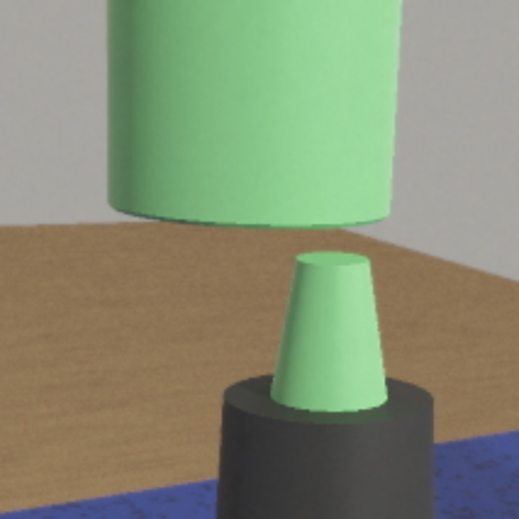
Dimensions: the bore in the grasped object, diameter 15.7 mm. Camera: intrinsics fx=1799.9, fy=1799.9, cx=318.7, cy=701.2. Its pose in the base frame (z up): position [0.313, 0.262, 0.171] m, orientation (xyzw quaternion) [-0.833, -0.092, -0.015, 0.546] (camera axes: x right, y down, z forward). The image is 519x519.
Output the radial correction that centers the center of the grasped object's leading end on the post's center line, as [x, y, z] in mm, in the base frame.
[6.4, -7.4, 0.6]

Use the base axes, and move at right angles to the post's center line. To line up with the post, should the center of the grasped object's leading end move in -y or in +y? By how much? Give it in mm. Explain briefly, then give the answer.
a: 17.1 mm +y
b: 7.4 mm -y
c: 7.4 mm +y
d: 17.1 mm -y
Move right ≈ 5.3 mm, along [0.98, 0.15, 0.10]
Move away from the camera ≈ -8.3 mm, along [-0.15, 0.99, 0.00]
y: 5.3 × 0.15 + -8.3 × 0.99 = -7.4 mm
Final answer: b

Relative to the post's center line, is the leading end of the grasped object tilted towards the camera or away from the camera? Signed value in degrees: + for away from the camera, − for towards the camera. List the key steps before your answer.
Leading end at (248, 210)
10 mm back along its center line: (253, 44)
If it were straight, that would be at (250, 45)
The difference has a component of 0.4 px away from the camera
At about 1.21 px/mm, that's 0.4 / 1.21 = 0.3 mm
Its rear end leans asin(0.3 / 10) = 2° that way, so its leading end points towards the camera
Final answer: -2

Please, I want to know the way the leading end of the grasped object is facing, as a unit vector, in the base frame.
[0.09, -0.02, -1.00]

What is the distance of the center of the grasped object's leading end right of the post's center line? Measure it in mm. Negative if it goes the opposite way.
-5.3

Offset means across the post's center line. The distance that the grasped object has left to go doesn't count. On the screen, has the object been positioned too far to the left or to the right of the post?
It has been positioned too far to the left.

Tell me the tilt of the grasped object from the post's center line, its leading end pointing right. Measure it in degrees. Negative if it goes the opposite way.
-1

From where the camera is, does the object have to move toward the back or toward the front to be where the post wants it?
front

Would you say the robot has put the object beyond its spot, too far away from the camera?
Yes

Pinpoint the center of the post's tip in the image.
(332, 258)

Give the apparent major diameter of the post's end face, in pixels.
72 px

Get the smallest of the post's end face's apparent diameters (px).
13 px

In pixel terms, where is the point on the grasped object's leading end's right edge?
(389, 216)

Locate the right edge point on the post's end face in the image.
(368, 259)

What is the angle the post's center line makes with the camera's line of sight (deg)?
80°

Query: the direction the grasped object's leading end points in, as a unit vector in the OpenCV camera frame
[-0.04, 0.93, 0.37]

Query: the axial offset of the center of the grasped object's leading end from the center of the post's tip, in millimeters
1.4 mm

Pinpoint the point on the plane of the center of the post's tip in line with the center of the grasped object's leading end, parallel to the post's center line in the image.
(248, 233)
